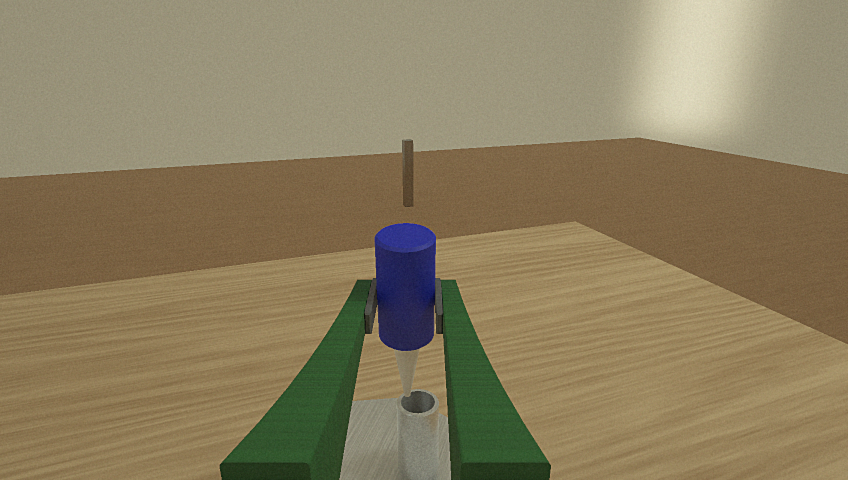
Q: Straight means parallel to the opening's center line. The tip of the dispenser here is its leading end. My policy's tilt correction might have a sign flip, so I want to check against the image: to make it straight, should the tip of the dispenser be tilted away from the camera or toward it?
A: The tip should be tilted toward the camera.

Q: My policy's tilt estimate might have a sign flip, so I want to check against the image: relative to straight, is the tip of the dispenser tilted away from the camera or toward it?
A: The tip is tilted away from the camera.

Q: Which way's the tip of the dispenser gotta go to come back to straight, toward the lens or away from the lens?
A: Toward

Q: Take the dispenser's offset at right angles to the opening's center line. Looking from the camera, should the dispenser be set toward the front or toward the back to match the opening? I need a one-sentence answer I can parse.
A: It should be set toward the front.

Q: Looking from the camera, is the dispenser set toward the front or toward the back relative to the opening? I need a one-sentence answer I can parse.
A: It is set toward the back.

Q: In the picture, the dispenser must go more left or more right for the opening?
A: More right

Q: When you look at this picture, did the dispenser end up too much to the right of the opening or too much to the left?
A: left
